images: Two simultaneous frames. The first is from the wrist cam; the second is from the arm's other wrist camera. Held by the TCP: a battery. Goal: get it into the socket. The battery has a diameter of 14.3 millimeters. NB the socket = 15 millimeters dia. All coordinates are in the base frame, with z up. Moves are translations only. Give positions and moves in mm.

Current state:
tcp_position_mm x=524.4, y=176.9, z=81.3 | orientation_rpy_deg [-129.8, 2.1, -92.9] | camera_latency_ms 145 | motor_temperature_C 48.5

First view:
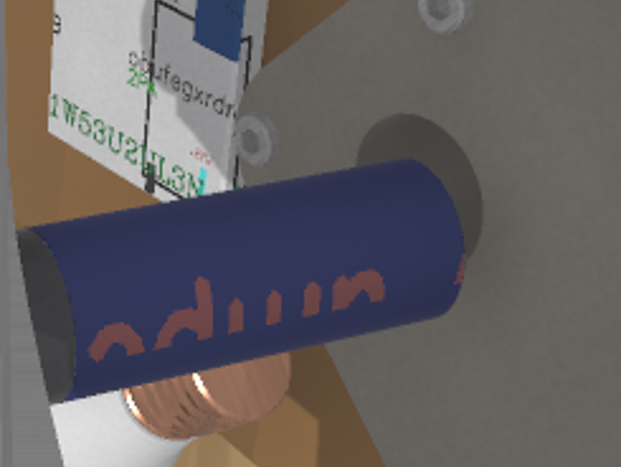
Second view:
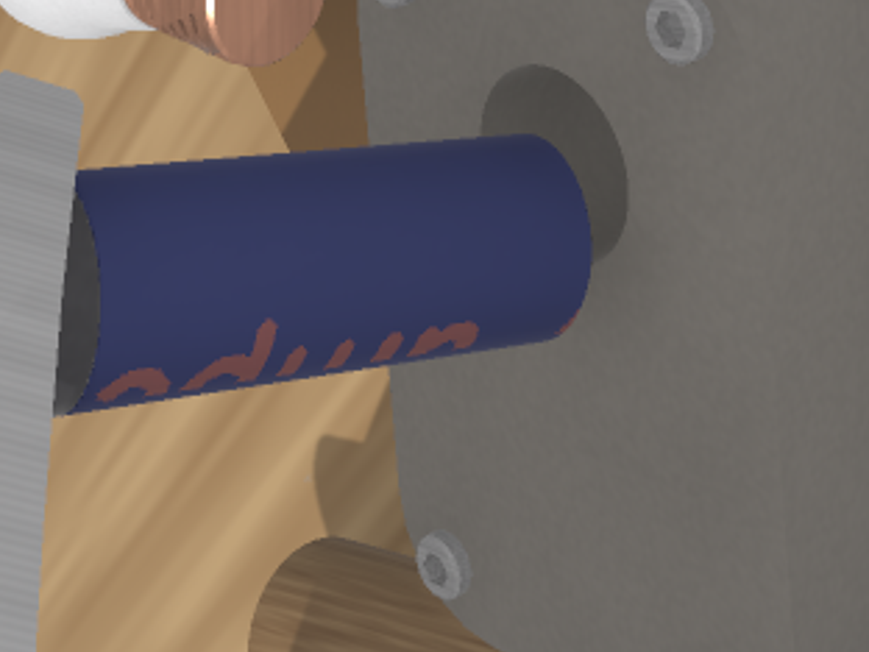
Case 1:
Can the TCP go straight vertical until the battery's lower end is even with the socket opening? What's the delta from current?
x=0.0, y=0.0, z=-3.6
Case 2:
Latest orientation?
[-129.8, 2.1, -92.9]
